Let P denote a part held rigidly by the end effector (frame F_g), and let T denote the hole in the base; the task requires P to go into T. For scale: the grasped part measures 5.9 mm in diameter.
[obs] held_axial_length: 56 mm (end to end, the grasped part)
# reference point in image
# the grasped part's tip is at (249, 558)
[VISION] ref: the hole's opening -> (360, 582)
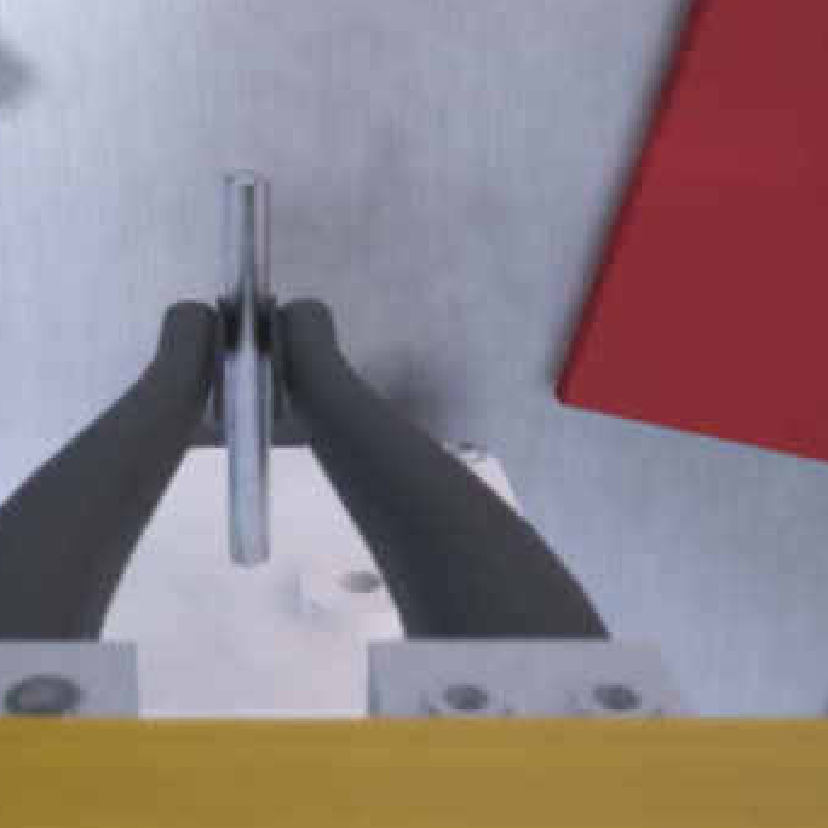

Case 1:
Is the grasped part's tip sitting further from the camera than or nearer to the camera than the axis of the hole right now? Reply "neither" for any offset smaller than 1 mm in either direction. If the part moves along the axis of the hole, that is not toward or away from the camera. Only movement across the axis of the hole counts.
Nearer
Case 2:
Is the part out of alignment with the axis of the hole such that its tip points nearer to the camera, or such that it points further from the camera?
Further
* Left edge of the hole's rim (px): (338, 581)
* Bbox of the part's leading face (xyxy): [232, 549, 265, 566]
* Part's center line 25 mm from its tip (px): (247, 398)
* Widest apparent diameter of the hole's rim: 44 px
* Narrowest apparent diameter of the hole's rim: 22 px
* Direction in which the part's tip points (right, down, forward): [0.03, 0.91, 0.41]
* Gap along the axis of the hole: 7 mm
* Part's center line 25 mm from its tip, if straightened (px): (246, 395)
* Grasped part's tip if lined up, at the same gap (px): (361, 542)
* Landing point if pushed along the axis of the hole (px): (249, 598)
